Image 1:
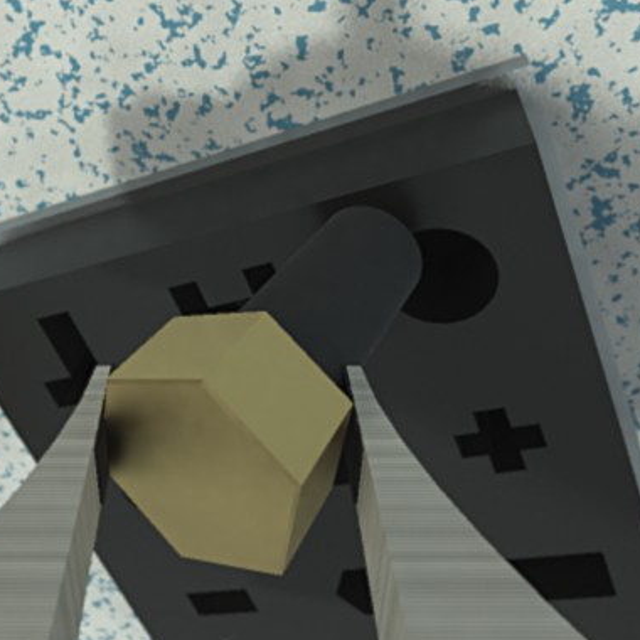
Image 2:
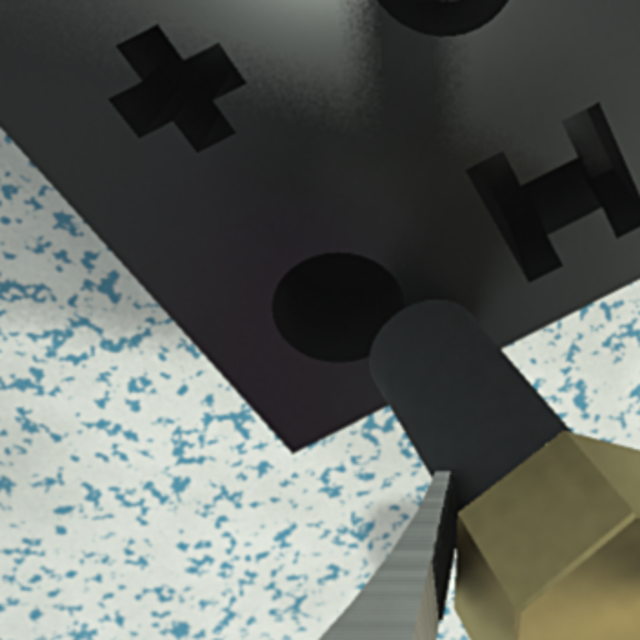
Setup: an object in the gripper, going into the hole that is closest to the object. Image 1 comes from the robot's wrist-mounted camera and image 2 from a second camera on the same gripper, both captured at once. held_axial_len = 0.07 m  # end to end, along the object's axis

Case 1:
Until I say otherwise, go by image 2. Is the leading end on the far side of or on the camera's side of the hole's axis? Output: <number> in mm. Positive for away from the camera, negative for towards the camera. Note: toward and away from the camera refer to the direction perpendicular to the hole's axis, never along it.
6.0

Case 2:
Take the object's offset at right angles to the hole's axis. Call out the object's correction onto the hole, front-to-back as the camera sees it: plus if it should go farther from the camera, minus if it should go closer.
-6.0 mm

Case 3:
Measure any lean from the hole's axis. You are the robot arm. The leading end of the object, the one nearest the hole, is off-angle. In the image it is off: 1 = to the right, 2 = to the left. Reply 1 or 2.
2

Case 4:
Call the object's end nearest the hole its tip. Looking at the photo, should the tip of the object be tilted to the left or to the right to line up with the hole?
To the right.

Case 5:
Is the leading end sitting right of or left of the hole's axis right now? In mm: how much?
15.4 mm right
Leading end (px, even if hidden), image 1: (372, 250)
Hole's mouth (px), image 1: (439, 277)
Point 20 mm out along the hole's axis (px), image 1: (442, 334)
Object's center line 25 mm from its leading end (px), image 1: (324, 310)
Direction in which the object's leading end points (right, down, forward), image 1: [0.51, -0.36, 0.78]
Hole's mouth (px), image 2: (339, 309)
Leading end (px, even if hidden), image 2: (422, 345)
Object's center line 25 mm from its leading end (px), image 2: (474, 418)
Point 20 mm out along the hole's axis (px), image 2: (335, 369)
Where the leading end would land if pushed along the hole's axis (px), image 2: (420, 333)
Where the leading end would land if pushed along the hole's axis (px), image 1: (373, 240)
